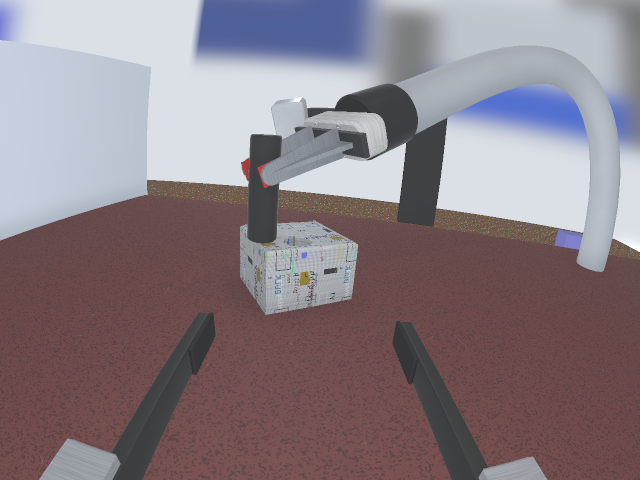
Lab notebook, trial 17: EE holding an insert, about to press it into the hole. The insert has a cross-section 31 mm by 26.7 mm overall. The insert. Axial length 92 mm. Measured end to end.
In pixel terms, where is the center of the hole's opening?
[297, 241]
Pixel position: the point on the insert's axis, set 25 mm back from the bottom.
[262, 211]
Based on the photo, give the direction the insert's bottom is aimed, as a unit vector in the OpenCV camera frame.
[-0.08, 0.94, 0.34]
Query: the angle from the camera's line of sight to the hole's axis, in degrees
72
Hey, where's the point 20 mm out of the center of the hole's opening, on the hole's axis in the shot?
[298, 220]
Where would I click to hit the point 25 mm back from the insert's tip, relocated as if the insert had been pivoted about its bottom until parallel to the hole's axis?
[262, 211]
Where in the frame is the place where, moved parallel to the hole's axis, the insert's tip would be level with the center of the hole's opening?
[261, 241]
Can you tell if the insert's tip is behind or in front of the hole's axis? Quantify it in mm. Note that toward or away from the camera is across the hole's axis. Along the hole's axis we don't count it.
Unclear from this view: somewhere between 8 mm in front and 5 mm behind. I'd look again from closer, or from another side.
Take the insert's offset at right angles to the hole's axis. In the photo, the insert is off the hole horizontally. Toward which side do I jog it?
The right side
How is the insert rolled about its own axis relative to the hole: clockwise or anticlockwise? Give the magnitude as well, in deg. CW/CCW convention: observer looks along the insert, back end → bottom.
0°
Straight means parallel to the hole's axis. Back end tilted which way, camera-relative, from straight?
Toward the camera.
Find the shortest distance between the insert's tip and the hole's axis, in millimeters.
33
